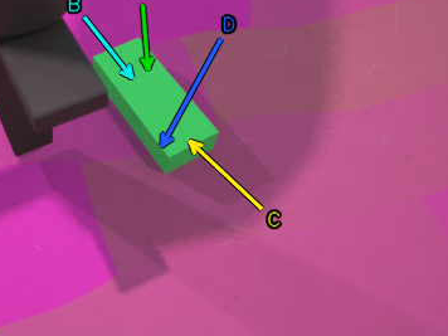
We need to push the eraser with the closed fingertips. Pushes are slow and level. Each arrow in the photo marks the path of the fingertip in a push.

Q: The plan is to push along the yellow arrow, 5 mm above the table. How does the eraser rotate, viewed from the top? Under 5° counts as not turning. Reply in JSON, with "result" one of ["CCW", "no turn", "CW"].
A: {"result": "no turn"}
